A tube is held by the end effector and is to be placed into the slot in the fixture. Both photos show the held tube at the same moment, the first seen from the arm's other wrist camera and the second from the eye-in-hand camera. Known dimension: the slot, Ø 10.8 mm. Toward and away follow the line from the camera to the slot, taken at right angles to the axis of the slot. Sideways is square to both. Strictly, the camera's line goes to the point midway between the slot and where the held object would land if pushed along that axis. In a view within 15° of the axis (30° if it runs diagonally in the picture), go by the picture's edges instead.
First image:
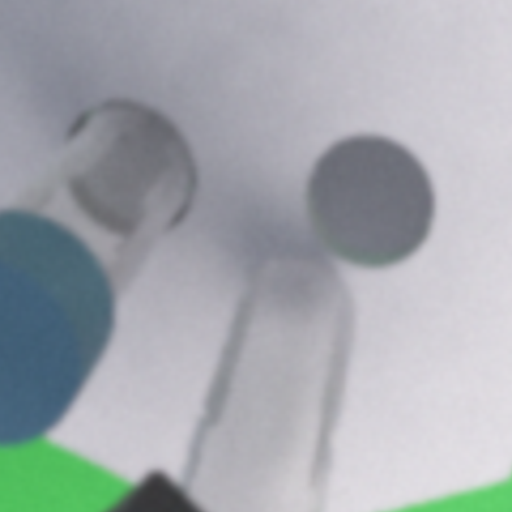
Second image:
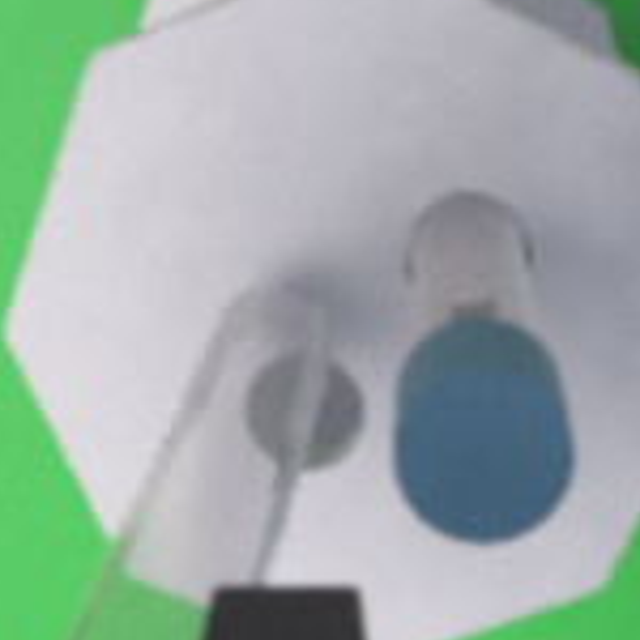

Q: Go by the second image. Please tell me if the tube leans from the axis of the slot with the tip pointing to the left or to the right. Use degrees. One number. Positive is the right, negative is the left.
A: 2.2

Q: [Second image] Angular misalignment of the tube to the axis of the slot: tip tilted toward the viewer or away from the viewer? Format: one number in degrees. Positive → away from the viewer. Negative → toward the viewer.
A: 0.1

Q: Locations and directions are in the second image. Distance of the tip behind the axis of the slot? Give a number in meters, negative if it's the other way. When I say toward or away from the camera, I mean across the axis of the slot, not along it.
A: -0.0082

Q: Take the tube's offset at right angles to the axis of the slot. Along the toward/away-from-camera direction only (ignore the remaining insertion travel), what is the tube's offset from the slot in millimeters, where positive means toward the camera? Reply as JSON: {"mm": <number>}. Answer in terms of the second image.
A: {"mm": 8.2}

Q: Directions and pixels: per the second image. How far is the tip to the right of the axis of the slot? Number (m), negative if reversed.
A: -0.0036
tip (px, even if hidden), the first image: [298, 311]
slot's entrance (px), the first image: [370, 202]
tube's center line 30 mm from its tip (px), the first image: [262, 454]
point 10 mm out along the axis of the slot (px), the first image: [362, 233]
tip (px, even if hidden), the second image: [276, 339]
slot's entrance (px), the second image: [305, 413]
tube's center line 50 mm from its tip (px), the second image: [186, 579]
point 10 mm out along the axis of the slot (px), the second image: [298, 452]
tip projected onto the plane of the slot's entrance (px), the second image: [282, 313]
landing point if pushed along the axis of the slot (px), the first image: [307, 285]

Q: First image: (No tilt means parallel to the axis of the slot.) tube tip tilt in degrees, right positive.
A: -1.6
